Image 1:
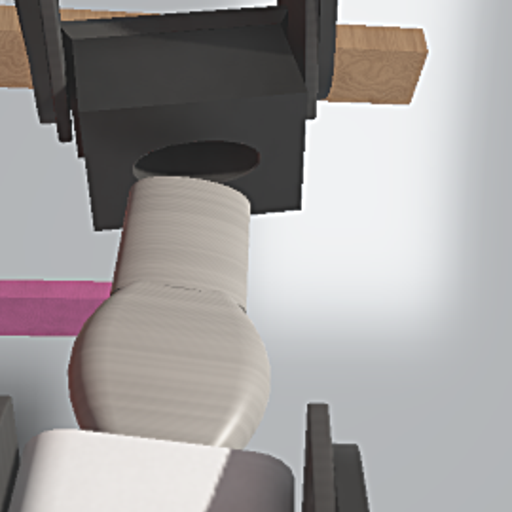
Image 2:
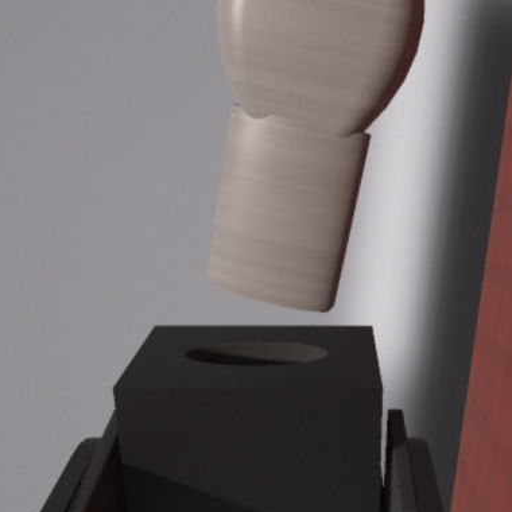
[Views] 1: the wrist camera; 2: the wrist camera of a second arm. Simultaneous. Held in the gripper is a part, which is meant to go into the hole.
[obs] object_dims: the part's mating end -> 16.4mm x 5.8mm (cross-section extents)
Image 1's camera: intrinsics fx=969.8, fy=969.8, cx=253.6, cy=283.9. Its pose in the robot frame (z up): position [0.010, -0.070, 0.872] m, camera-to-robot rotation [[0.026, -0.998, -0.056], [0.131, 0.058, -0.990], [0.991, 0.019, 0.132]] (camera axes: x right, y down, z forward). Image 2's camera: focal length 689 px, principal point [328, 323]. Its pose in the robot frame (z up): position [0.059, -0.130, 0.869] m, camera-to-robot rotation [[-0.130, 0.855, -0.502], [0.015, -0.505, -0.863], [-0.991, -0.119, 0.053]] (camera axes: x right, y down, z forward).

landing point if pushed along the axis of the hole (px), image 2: [271, 356]
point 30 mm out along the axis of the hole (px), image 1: [231, 310]
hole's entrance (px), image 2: [256, 353]
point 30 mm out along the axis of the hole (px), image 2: [247, 111]
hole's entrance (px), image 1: [197, 164]
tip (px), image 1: [190, 194]
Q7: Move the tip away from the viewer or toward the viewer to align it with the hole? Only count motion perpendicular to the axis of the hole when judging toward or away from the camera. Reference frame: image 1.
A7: away
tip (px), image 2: [269, 295]
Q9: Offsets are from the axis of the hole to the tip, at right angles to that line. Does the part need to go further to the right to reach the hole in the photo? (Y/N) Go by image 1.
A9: Y
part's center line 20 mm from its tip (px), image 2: [298, 132]
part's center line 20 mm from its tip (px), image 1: [179, 295]
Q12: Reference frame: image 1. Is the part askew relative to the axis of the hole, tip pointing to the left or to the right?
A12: right
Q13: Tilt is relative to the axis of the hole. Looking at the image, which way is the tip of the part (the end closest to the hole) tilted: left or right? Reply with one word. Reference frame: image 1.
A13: right
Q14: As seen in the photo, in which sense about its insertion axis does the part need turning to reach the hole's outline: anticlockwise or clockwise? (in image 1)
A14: anticlockwise
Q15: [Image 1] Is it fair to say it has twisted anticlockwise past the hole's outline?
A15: No
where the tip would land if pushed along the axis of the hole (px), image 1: [183, 159]
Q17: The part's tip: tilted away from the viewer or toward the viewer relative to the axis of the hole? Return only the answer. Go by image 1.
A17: away
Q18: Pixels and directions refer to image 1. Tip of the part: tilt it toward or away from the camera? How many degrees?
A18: Toward, 2.1°
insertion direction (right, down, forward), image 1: [-0.18, -0.67, 0.72]
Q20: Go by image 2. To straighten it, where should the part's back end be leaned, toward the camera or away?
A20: It should be leaned away from the camera.
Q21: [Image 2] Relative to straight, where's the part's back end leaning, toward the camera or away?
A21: It's leaning toward the camera.
